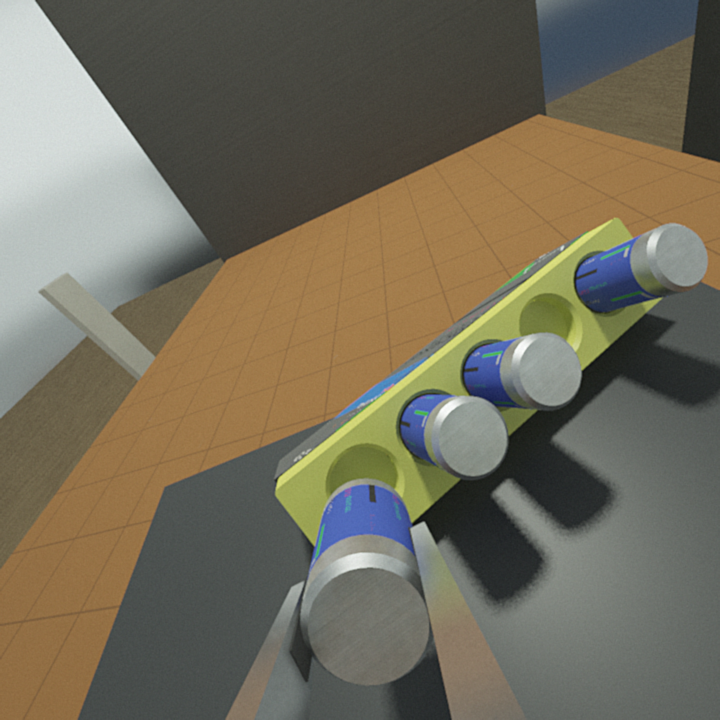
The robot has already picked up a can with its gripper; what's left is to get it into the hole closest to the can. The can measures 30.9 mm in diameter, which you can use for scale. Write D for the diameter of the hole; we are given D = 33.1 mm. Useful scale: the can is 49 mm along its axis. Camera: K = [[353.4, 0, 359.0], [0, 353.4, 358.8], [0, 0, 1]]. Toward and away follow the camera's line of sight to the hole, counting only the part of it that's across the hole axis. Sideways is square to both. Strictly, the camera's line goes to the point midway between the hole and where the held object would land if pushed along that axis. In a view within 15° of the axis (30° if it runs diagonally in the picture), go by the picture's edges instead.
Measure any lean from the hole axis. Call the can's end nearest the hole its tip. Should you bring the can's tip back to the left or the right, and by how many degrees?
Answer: The left, 11.8°
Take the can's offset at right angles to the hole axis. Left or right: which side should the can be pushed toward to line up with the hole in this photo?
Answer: right
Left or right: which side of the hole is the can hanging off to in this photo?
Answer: left
